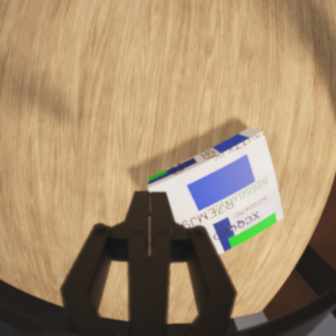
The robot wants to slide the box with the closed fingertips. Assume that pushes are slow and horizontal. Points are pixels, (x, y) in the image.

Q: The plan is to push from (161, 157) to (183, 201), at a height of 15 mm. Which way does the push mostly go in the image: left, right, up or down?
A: down

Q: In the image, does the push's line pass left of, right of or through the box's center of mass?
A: Left of it

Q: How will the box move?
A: It slides, and turns counterclockwise by about 20° (seen from above).
